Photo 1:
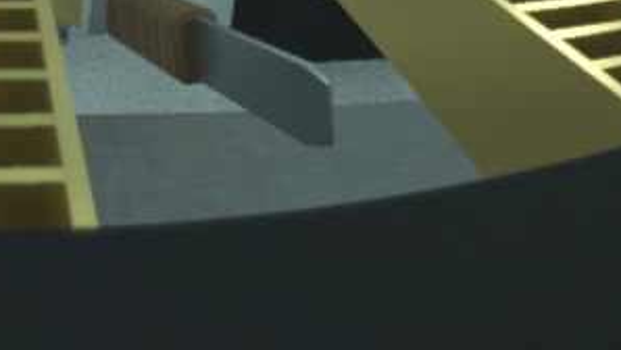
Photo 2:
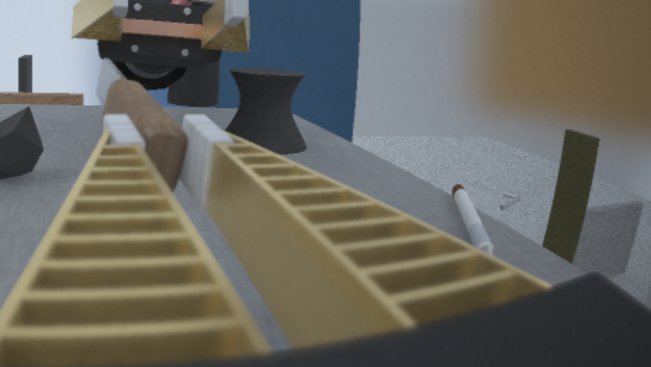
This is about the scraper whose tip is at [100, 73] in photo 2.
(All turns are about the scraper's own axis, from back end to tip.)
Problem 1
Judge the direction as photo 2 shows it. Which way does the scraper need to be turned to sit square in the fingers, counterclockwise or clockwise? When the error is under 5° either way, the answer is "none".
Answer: counterclockwise
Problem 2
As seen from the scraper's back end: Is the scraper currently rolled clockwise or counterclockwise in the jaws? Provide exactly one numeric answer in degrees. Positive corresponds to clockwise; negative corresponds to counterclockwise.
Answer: 10.6
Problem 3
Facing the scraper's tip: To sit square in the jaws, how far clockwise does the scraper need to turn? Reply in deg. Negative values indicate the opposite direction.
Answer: 10.6
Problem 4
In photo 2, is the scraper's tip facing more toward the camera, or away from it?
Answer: away
